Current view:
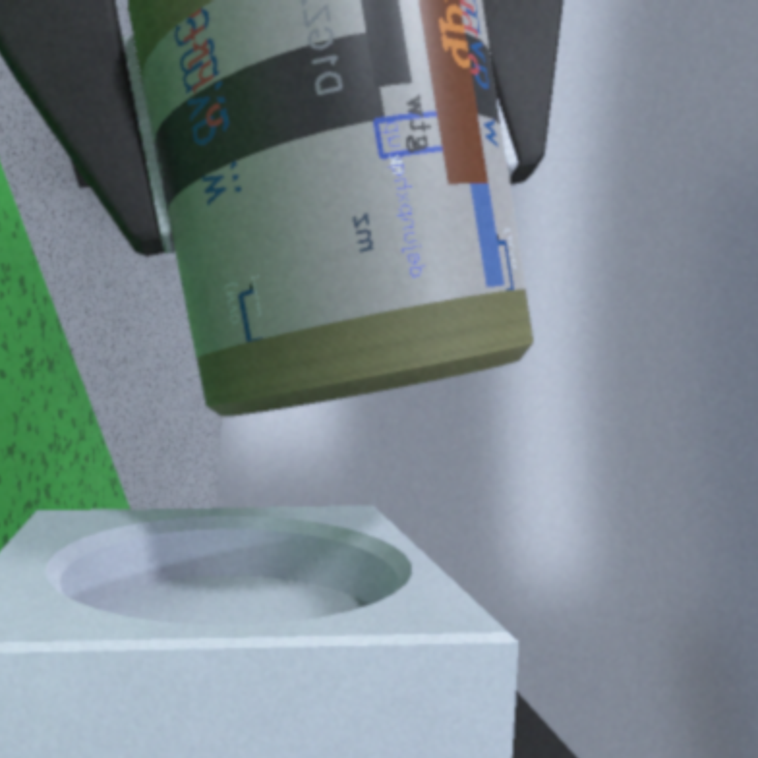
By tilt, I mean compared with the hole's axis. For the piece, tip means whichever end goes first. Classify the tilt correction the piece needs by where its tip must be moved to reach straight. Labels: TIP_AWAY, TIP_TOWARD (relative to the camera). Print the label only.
TIP_AWAY

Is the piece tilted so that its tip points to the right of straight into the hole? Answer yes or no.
yes

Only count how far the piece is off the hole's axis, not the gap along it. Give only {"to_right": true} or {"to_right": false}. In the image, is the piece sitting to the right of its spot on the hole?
{"to_right": true}

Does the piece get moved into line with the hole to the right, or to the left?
left
